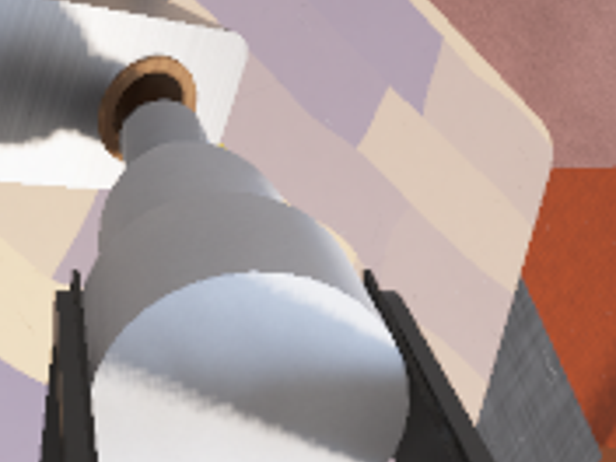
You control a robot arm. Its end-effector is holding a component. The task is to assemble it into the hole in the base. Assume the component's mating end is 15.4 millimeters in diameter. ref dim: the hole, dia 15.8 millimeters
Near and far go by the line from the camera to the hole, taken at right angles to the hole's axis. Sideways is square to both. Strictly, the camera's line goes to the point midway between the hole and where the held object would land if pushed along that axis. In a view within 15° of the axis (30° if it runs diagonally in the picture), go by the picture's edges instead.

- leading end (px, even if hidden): (161, 137)
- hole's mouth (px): (151, 112)
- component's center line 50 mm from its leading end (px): (211, 295)
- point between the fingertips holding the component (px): (216, 311)
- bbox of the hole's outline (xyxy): [115, 72, 185, 152]
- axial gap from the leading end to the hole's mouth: 5.8 mm
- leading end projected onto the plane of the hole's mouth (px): (143, 125)
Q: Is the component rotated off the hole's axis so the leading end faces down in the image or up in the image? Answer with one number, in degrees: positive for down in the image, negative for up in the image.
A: -16.4
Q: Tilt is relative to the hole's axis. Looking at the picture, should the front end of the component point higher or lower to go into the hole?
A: lower
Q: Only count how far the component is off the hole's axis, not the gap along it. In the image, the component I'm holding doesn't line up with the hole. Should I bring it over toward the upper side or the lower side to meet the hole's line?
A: upper
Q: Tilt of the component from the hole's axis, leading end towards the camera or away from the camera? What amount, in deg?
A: away, 22.5°
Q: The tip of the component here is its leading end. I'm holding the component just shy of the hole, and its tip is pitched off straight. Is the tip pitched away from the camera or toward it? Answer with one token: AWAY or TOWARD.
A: AWAY
